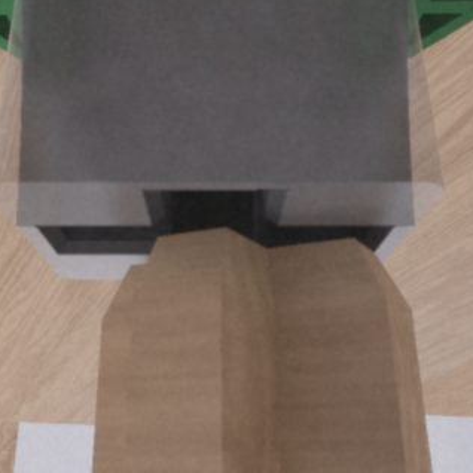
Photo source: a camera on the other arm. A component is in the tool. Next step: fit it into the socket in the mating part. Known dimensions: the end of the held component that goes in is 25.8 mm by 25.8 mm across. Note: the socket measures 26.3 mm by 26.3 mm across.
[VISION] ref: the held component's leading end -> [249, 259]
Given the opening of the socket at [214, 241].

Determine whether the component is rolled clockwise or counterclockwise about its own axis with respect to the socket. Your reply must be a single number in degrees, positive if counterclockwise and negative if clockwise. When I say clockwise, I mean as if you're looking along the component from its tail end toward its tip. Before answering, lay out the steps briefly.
Across its tip, its midline runs from [147, 271] to [365, 246]
Matched to the socket, that would run from [130, 259] to [369, 259]
So it's rolled about 27° counterclockwise
So: 27
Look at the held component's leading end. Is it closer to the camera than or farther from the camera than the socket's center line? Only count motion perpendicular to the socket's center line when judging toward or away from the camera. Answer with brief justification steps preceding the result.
Tip at [249, 259], socket at [214, 241]
Gap along the axis ≈ 0.6 mm
Pushed straight in, it lands at [249, 253]
Its miss has a component of 12.0 px farther from the camera
Scale that way ≈ 2.8 px/mm
Offset = 12.0 / 2.8 = 4.3 mm
So: Farther
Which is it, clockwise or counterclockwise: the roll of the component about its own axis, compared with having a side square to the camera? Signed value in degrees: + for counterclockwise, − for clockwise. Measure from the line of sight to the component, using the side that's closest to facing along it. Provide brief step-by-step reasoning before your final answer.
Across its tip, its midline runs from [147, 271] to [365, 246]
Square to the camera, that would run from [130, 261] to [369, 258]
So it's rolled about 25° counterclockwise
So: 25
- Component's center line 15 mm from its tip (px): [254, 455]
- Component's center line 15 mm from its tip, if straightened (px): [254, 455]
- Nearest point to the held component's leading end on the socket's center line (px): [214, 248]
